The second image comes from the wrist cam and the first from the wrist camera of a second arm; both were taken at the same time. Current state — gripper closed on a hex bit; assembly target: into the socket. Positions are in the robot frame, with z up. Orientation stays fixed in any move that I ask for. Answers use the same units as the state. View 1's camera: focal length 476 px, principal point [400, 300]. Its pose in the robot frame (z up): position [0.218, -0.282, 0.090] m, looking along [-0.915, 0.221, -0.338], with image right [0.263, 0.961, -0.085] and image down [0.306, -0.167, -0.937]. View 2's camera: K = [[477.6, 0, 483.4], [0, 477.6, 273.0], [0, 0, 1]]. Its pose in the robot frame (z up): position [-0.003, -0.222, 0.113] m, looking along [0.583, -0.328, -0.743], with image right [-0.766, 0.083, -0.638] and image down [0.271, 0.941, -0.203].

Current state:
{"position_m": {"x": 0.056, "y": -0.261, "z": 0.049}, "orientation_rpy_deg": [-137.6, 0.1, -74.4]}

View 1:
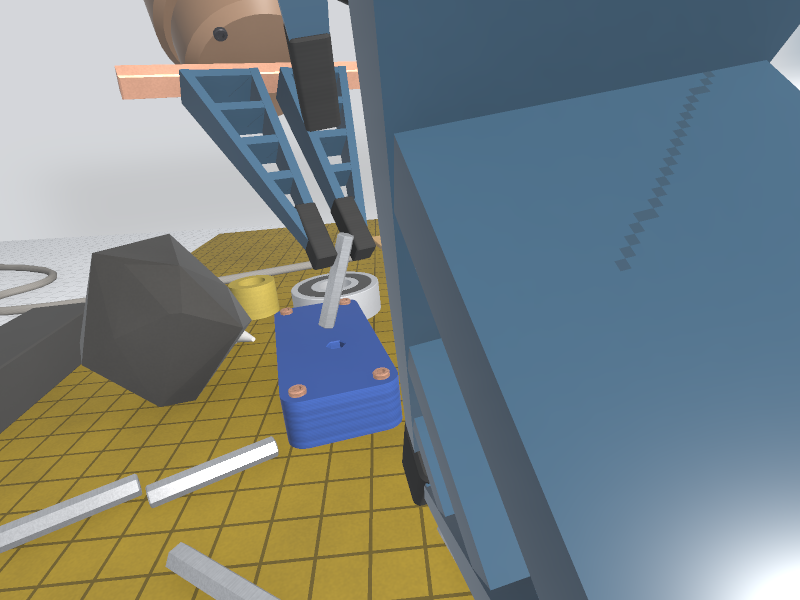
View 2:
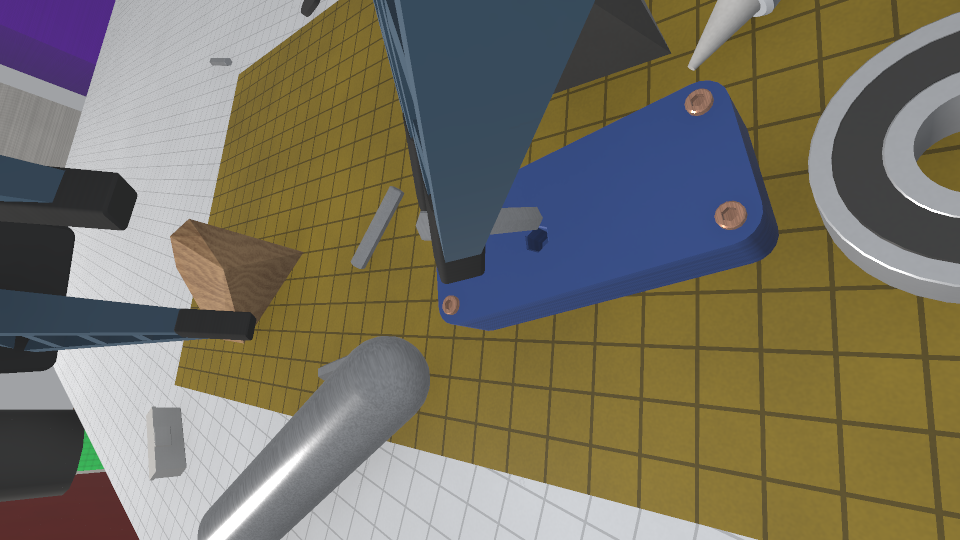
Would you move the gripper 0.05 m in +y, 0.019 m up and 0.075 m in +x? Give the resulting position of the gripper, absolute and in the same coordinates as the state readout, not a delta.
{"x": 0.131, "y": -0.211, "z": 0.068}
